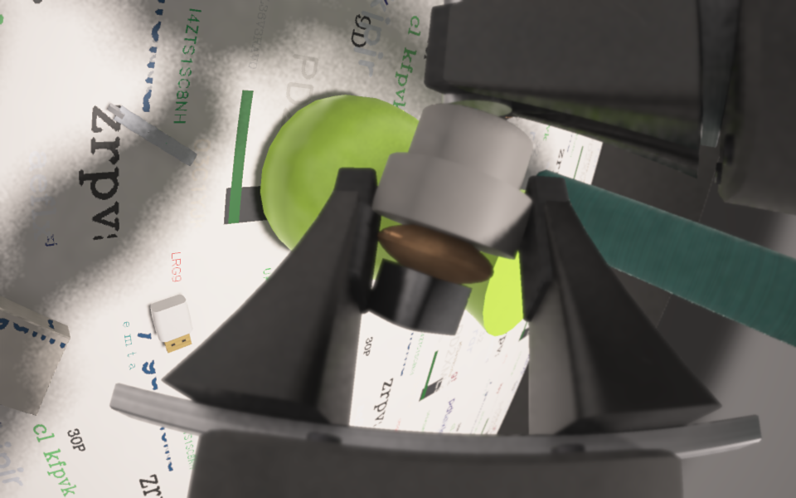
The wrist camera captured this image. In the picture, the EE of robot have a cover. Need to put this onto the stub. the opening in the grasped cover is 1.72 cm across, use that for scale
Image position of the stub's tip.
(476, 109)

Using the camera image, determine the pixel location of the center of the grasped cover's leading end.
(477, 129)

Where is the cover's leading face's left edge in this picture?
(423, 113)

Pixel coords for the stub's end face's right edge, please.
(511, 110)

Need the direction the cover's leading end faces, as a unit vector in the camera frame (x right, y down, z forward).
[0.33, -0.94, 0.00]

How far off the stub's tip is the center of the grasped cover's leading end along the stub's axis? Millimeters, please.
5.3 mm

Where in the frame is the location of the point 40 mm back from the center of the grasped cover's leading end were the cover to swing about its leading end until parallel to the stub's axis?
(470, 298)

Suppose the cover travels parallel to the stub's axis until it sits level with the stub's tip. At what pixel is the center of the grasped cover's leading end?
(478, 108)

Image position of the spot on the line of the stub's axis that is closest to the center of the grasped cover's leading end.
(476, 130)

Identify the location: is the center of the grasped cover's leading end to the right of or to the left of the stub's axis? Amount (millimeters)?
right, 0.3 mm

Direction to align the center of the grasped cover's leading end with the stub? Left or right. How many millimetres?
left, 0.3 mm

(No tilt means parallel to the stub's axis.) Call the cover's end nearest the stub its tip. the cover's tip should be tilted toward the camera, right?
yes

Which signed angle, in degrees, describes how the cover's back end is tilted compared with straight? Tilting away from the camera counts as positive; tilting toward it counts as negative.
-7.7°
